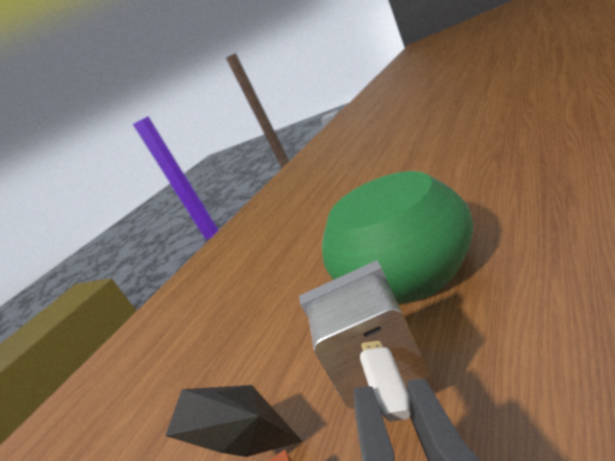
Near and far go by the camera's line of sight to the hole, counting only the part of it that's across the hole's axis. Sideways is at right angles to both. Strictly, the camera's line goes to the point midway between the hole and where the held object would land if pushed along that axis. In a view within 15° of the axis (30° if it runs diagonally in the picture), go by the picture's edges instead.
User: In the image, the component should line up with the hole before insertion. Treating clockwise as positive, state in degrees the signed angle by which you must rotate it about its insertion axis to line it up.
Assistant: -20.3°
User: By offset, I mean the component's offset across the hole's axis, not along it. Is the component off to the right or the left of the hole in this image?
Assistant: The left
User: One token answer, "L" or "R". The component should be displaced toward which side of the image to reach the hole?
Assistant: R
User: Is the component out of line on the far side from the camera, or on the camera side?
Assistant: On the far side from the camera, 1 mm.
